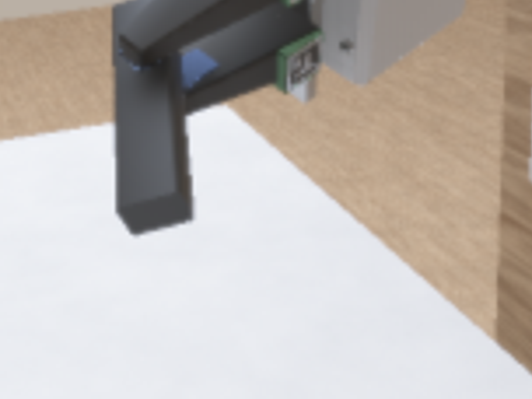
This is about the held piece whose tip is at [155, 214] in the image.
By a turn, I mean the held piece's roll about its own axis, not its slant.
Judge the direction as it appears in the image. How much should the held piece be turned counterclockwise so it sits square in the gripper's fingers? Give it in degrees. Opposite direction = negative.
-18
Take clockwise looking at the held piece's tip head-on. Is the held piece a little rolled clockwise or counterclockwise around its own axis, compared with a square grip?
counterclockwise
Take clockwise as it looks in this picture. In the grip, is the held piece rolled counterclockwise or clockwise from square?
counterclockwise
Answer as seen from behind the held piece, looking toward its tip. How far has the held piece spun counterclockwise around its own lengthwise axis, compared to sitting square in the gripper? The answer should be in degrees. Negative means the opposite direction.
-18
